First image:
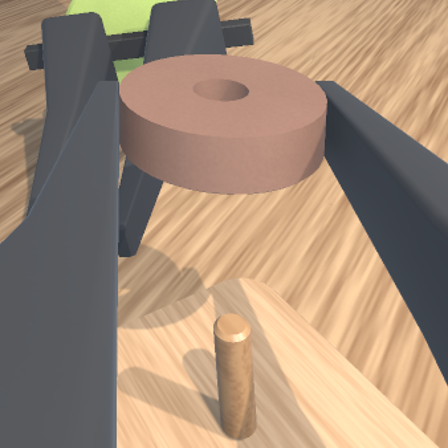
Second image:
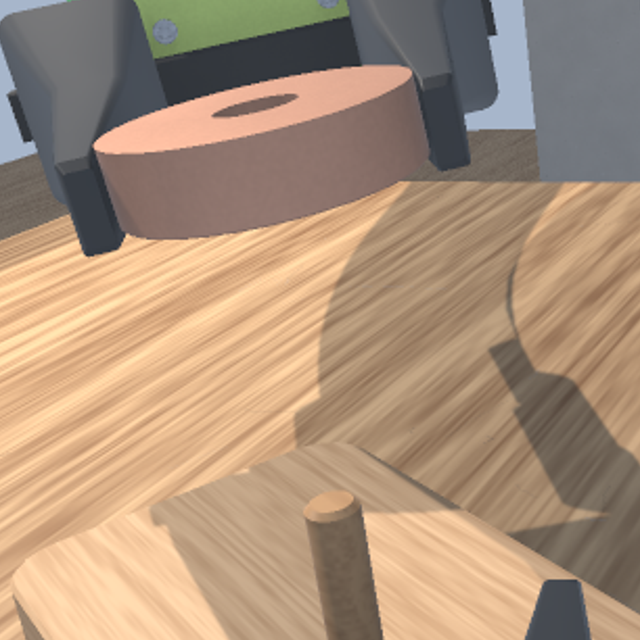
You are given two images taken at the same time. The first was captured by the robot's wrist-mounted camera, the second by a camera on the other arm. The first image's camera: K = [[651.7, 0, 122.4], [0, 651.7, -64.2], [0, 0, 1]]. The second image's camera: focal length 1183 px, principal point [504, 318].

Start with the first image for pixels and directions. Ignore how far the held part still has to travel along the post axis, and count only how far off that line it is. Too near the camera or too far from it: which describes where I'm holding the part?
Too near the camera.
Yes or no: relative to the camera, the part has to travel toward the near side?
No
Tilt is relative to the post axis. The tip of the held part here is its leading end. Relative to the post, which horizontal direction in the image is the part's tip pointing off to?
Left
